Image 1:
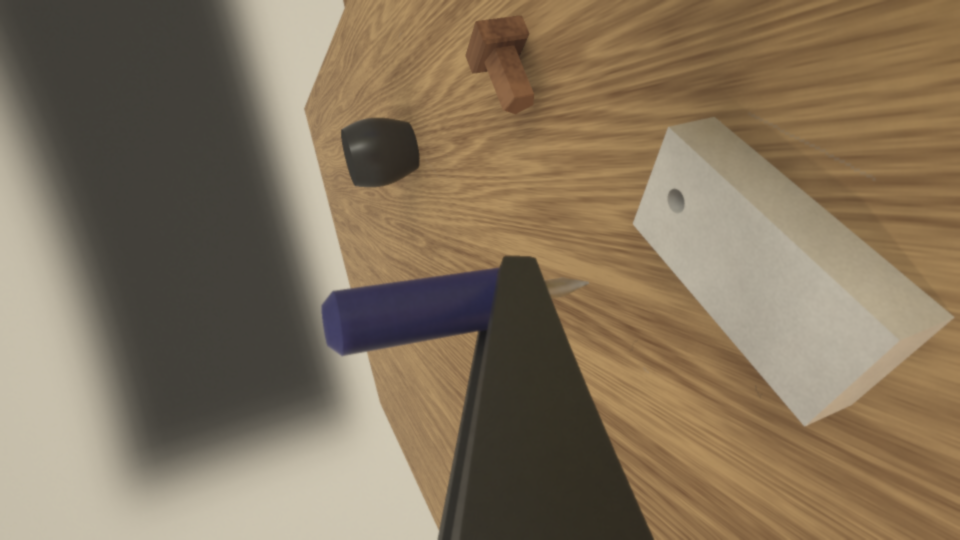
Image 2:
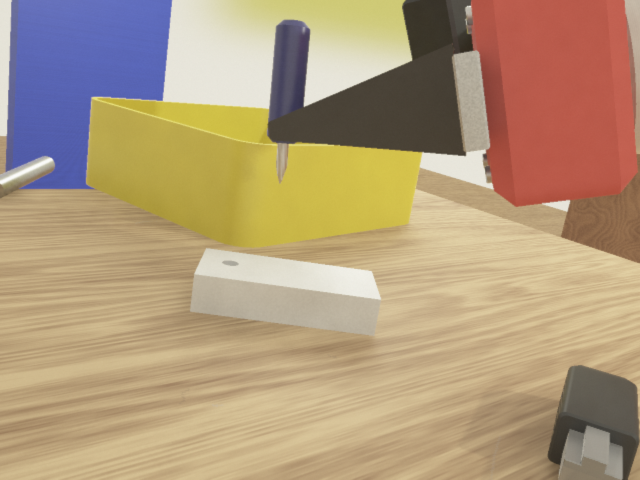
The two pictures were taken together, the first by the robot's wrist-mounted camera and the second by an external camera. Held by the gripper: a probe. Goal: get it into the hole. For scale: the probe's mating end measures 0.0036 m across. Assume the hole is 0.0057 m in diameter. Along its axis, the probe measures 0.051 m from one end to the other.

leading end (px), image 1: (588, 282)
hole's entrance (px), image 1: (675, 201)
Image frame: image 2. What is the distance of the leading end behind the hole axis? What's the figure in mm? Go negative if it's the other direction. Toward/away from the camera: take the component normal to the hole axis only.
-2.6
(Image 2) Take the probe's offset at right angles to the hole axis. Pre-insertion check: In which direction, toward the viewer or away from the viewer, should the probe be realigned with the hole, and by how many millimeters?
Away from the viewer, 2.6 mm
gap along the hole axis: 29.8 mm
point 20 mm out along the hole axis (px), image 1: (599, 221)
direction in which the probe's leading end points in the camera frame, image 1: [0.93, -0.13, 0.36]
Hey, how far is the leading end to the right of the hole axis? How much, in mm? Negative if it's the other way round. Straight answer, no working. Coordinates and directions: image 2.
12.6
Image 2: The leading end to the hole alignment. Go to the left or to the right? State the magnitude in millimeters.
12.6 mm left
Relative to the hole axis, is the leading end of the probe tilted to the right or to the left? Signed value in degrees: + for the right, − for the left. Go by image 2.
3.0
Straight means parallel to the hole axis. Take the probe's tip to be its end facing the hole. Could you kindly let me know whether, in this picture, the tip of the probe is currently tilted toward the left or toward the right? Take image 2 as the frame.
The tip is tilted toward the right.
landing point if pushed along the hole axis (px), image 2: (267, 270)
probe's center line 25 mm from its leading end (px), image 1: (470, 301)
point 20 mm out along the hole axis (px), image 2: (237, 205)
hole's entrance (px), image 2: (230, 263)
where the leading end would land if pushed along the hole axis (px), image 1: (708, 246)
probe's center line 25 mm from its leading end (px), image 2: (286, 104)
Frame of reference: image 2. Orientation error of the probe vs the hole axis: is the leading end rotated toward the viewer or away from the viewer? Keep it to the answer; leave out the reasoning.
toward
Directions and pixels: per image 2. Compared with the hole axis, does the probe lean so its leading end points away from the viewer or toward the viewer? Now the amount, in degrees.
7.3° toward
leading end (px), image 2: (280, 183)
